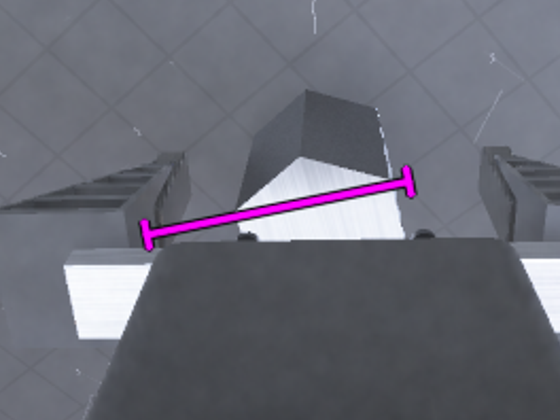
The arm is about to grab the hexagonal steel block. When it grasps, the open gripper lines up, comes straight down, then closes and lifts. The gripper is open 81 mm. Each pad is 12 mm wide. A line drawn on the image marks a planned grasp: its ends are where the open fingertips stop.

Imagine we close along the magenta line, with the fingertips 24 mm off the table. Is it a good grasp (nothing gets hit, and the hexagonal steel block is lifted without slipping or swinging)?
Yes.
